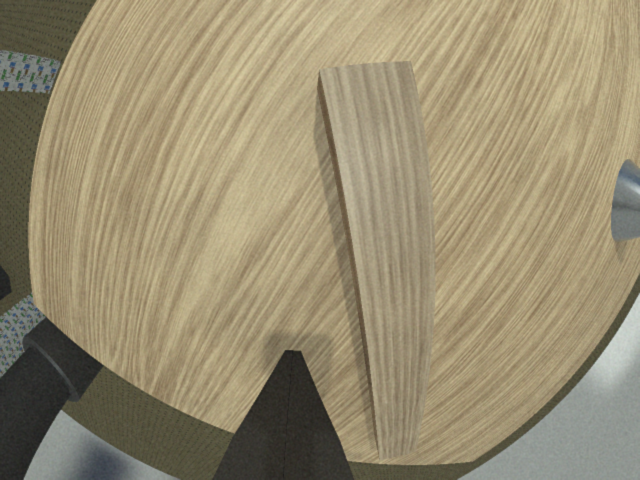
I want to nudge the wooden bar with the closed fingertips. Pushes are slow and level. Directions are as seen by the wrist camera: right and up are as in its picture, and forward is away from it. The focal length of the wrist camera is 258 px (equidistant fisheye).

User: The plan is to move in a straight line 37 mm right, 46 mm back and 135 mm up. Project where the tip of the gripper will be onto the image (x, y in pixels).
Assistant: [375, 62]

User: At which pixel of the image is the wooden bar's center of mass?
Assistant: [394, 347]

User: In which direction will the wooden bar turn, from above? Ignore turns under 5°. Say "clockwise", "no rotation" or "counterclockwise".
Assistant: clockwise

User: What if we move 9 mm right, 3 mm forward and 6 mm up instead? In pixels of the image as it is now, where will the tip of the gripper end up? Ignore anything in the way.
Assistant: [311, 346]

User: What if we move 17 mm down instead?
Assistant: [294, 383]

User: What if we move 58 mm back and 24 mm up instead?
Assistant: [273, 369]
